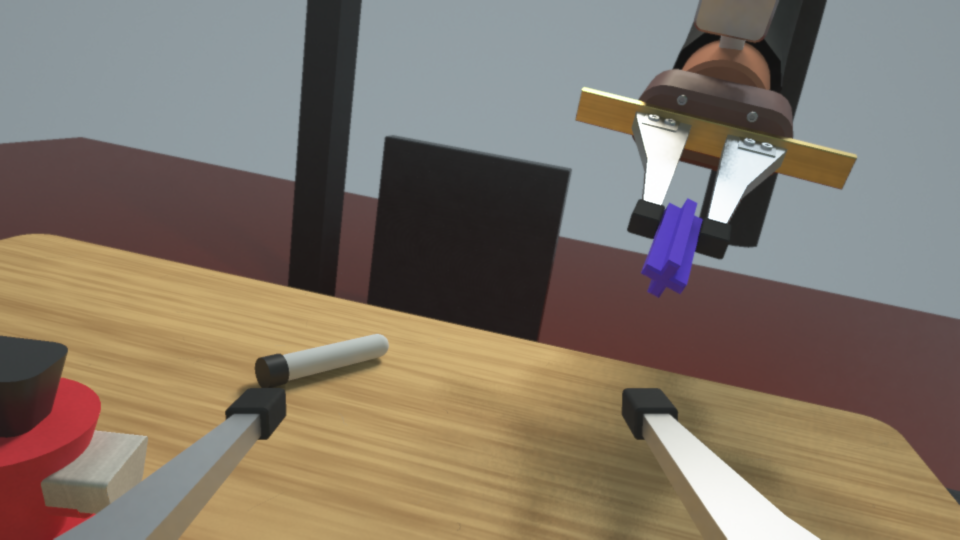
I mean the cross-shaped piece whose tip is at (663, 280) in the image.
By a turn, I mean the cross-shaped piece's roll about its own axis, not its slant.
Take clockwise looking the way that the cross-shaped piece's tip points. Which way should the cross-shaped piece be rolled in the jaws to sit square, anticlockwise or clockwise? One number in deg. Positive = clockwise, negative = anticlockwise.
12
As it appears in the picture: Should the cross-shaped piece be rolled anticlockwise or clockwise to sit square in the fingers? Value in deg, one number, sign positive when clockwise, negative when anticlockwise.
-12
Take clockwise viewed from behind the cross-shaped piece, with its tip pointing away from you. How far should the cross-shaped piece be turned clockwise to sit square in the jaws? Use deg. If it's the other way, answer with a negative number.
12
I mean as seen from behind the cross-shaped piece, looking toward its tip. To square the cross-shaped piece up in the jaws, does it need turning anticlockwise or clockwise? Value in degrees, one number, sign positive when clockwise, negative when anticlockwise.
12
